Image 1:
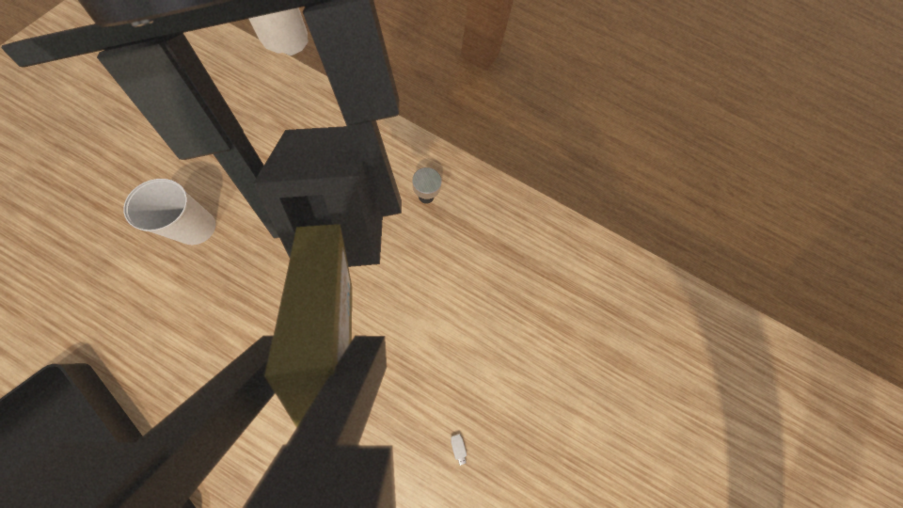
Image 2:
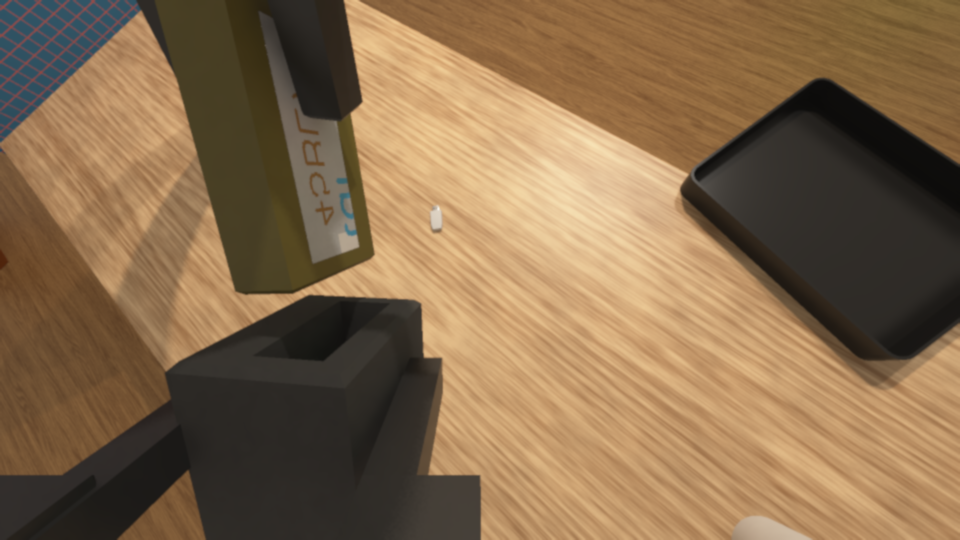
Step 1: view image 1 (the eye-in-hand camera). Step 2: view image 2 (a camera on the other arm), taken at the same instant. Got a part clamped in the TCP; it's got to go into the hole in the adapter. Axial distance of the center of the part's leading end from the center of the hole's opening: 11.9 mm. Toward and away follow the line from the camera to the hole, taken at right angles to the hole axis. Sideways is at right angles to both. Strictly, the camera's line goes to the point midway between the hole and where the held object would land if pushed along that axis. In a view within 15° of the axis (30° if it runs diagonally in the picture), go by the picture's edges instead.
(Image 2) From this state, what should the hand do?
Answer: Tilt the part's tail end 5° right and 2° toward the camera, pivoting on its tip. Roll it 5° counterclockwise, as seen from its tail end. Move the part 2.5 mm right and 6.7 mm toward the camera. Then push it straight in.
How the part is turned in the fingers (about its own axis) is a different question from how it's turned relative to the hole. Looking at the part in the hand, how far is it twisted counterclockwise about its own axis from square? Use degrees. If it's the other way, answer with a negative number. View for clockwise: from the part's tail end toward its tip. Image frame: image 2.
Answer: -5
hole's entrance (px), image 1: (314, 232)
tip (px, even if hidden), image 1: (327, 258)
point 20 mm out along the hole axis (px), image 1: (305, 266)
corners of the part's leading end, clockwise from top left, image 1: (301, 227), (337, 225), (349, 283), (318, 286)
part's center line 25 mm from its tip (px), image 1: (322, 306)
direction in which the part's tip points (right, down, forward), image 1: [-0.21, -0.66, 0.72]
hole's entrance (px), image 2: (333, 325)
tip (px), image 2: (316, 274)
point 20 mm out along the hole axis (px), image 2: (324, 247)
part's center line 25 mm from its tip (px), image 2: (295, 175)
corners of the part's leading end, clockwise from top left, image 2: (245, 294), (333, 261), (370, 259), (293, 293)
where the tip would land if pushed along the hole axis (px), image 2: (321, 317)
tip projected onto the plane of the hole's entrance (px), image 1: (331, 238)
